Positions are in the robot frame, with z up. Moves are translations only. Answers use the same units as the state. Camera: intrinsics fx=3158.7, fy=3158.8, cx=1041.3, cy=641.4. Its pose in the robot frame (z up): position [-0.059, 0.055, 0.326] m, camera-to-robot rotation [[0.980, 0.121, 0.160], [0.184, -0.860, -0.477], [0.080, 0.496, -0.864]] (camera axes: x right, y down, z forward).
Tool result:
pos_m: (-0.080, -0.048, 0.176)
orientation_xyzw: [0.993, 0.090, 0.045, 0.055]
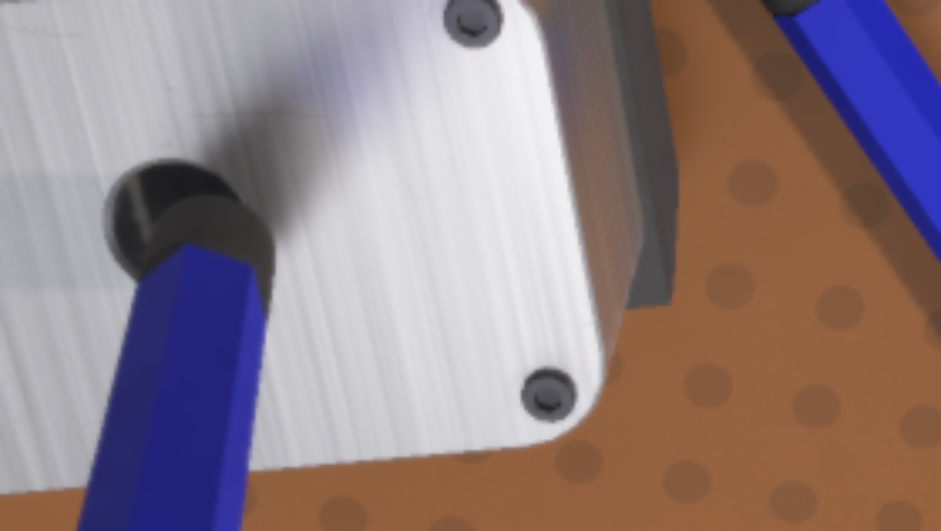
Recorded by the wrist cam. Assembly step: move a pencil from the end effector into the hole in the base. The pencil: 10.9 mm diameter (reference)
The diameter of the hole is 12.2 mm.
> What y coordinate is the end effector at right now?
-0.048 m

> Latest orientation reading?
[0.993, 0.090, 0.045, 0.055]
